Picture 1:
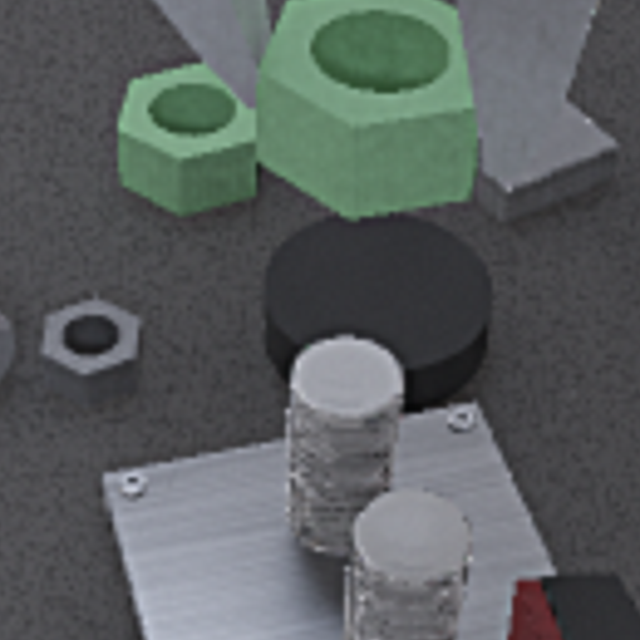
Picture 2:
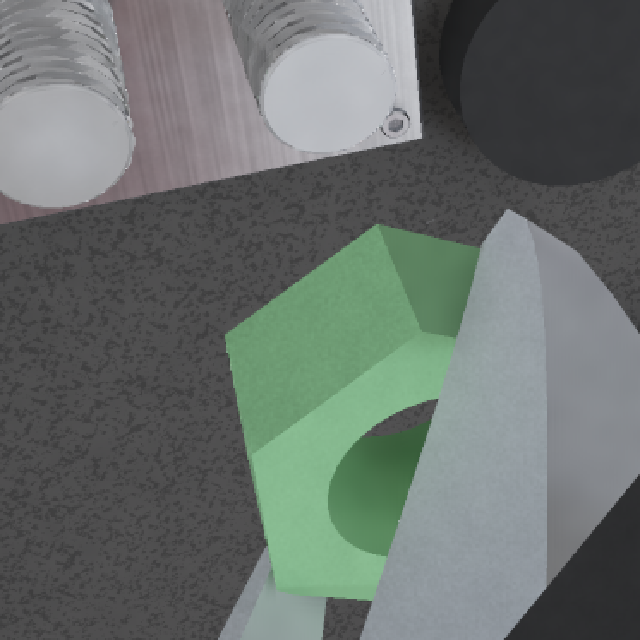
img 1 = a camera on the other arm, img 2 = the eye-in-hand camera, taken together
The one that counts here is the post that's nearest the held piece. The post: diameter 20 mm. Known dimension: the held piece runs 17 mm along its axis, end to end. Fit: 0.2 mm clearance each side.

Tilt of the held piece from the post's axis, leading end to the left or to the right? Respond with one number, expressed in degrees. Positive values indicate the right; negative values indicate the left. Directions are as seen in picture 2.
0
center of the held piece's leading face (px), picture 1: (375, 142)
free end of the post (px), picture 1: (347, 374)
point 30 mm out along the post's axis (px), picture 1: (356, 245)
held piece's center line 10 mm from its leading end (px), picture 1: (378, 89)
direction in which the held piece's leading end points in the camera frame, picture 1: [0.05, 0.74, 0.67]
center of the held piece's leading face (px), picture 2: (391, 362)
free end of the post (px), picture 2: (329, 97)
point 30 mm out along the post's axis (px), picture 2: (380, 218)
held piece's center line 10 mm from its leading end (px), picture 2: (415, 428)
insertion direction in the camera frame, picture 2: [-0.35, -0.49, 0.80]
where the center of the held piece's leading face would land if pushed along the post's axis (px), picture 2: (295, 105)
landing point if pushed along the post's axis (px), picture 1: (357, 394)
